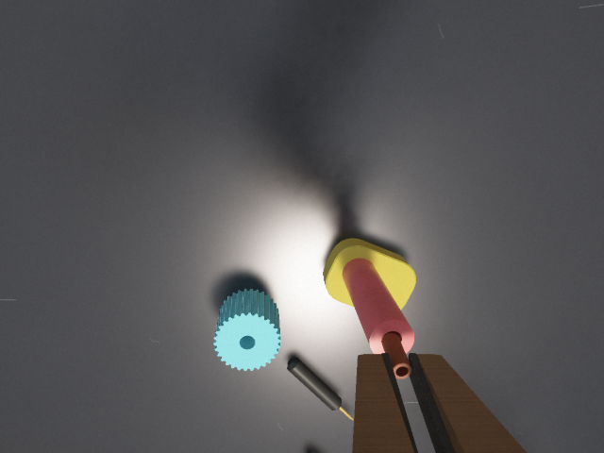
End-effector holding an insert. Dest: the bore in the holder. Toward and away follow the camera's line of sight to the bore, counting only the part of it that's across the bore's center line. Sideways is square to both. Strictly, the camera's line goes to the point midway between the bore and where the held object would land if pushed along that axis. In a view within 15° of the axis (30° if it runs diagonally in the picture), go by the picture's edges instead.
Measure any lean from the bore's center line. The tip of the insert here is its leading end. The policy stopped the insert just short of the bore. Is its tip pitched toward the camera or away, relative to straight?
Its tip is pitched toward the camera.
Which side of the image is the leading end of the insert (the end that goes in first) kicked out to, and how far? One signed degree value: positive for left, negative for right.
-4°
